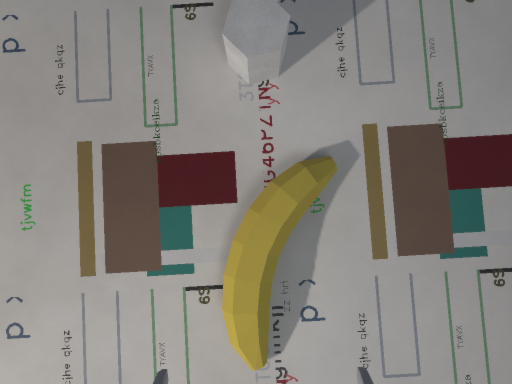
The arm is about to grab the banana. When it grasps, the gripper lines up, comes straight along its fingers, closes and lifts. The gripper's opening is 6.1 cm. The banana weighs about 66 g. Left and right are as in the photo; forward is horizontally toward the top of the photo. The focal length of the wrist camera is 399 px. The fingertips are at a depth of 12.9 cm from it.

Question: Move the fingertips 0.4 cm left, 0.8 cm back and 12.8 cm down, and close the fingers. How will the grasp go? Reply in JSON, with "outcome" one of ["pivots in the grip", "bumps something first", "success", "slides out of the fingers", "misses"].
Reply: {"outcome": "success"}
